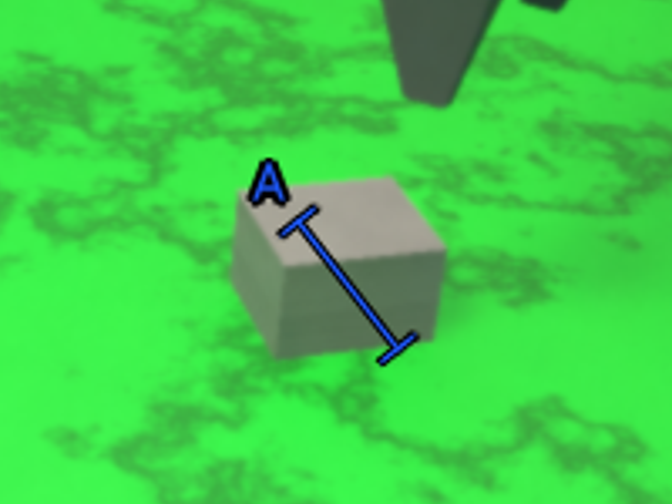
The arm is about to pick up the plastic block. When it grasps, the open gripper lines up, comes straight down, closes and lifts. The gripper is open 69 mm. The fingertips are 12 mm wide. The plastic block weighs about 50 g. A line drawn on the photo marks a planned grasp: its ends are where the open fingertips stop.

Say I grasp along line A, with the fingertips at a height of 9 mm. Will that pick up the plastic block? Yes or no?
Yes
